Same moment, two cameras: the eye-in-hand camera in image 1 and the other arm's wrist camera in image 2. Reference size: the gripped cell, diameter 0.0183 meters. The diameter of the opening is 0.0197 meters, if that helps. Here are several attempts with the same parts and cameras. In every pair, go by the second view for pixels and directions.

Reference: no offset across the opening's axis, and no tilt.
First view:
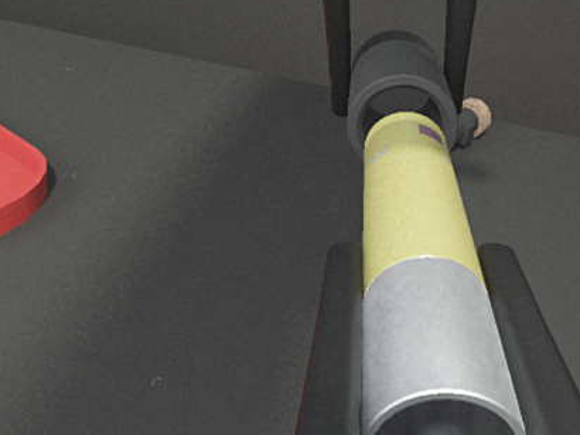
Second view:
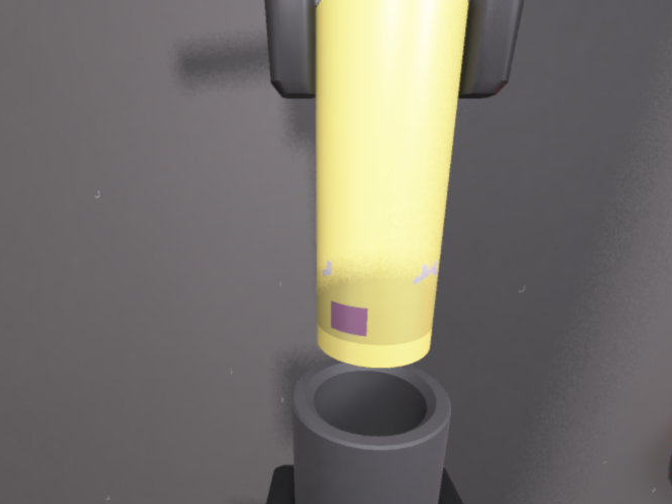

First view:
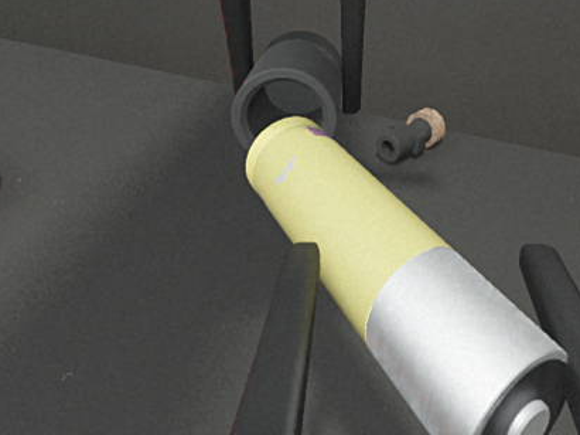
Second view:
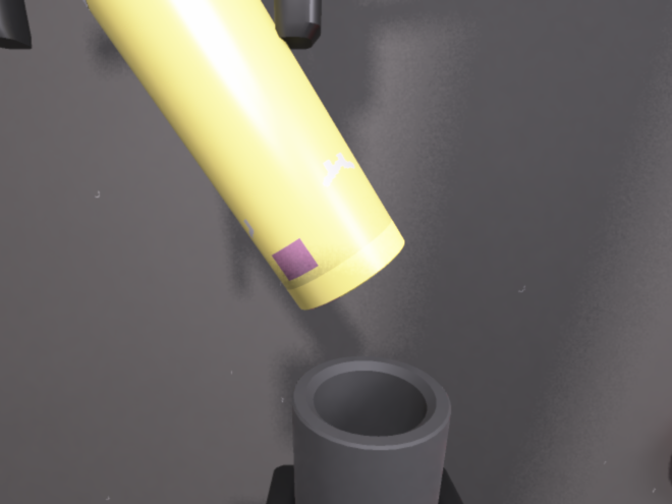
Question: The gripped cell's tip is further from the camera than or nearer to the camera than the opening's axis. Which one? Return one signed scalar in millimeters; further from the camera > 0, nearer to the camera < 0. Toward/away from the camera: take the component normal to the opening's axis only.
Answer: -2

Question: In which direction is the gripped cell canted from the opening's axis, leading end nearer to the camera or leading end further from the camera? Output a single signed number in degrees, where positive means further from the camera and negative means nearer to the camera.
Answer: -1

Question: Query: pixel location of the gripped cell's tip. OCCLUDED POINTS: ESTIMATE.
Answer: [351, 275]

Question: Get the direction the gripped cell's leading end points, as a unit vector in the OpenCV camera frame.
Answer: [0.55, 0.80, 0.23]
